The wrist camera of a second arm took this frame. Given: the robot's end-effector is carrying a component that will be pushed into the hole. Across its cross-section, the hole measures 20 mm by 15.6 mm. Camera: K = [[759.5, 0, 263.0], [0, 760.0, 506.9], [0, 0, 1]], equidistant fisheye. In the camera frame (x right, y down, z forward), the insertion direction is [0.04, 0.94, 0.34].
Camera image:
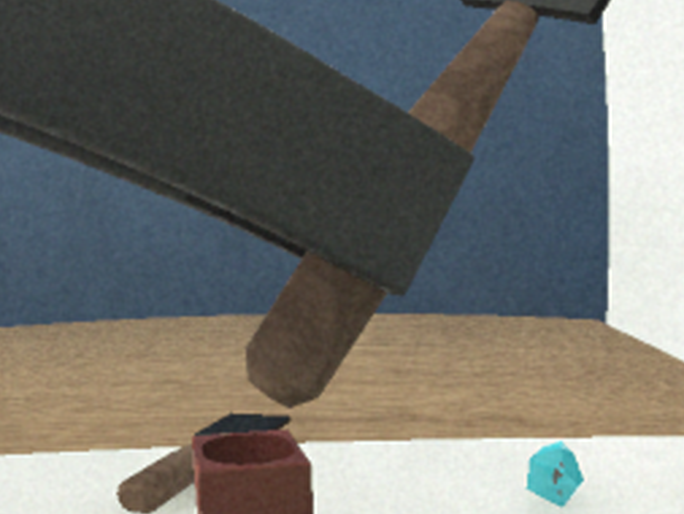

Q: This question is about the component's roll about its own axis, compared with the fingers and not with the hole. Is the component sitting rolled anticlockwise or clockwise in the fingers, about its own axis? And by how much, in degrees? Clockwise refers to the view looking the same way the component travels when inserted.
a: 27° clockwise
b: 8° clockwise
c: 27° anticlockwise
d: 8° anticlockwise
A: c
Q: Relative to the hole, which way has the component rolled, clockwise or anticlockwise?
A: anticlockwise
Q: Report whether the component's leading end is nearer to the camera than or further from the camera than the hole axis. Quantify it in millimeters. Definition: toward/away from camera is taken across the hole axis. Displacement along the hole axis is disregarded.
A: 4.1 mm nearer
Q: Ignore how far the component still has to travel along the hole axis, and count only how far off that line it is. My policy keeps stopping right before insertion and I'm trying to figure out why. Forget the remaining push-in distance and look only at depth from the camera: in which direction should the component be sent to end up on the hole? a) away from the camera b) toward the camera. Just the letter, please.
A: a
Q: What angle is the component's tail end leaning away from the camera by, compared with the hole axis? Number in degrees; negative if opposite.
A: +1
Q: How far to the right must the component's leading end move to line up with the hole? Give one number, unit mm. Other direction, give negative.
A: -4.0
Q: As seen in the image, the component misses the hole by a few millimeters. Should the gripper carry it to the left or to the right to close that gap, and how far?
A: To the left, 4.0 mm
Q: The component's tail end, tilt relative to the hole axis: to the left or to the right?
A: right
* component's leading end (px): (268, 392)
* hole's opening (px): (247, 447)
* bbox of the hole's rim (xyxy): [202, 433, 294, 464]
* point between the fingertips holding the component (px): (405, 226)
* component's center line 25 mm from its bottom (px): (351, 264)
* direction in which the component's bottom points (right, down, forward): [-0.53, 0.80, 0.27]
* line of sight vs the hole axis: 74°
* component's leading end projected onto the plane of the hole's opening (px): (271, 453)
